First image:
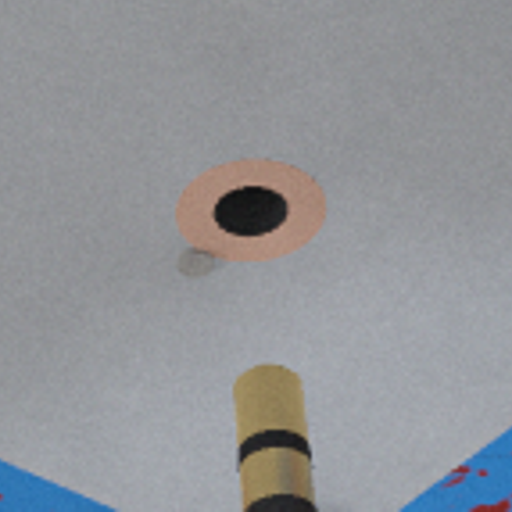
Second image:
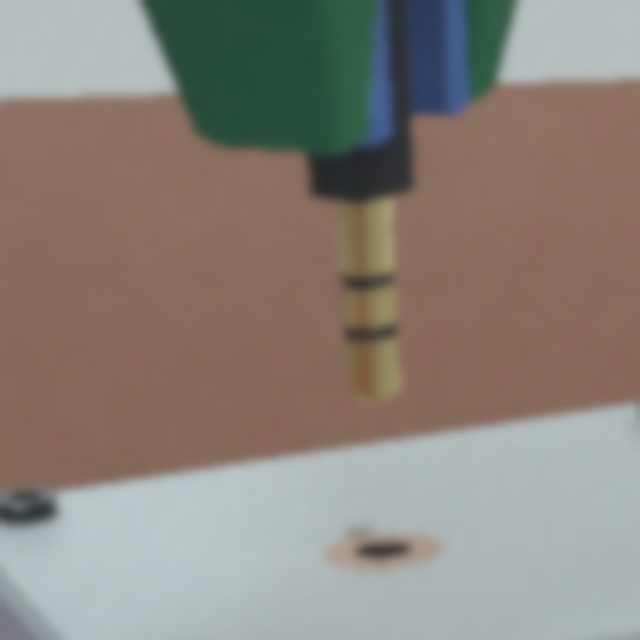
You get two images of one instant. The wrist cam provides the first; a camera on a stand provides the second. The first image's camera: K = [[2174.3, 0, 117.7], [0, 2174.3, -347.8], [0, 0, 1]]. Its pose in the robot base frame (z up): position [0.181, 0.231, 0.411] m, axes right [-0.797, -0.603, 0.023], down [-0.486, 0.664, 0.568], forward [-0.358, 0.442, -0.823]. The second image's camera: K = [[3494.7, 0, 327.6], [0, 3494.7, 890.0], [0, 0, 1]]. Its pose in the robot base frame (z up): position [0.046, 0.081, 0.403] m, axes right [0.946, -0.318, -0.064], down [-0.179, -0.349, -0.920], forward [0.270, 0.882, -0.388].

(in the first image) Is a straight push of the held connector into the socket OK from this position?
Yes. It's lined up and straight, so push it straight in.
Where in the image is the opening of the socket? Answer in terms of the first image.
(251, 211)
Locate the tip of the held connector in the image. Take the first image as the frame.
(267, 378)
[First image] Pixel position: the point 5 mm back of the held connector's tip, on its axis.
(275, 466)
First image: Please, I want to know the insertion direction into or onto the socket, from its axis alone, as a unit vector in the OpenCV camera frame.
[-0.02, -0.57, 0.82]
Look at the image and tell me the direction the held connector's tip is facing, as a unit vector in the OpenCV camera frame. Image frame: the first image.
[-0.02, -0.57, 0.82]
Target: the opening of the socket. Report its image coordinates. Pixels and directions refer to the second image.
(383, 550)
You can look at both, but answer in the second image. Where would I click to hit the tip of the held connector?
(374, 397)
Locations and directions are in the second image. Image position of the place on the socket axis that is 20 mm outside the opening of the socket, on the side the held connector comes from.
(365, 261)
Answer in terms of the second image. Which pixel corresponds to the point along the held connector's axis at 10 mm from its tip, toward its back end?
(365, 250)
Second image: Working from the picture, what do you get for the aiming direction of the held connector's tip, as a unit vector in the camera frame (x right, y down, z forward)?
[0.06, 0.92, 0.39]
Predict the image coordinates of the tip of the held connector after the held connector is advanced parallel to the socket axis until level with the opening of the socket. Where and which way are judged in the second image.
(383, 550)
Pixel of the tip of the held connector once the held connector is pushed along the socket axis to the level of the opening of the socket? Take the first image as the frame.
(251, 210)
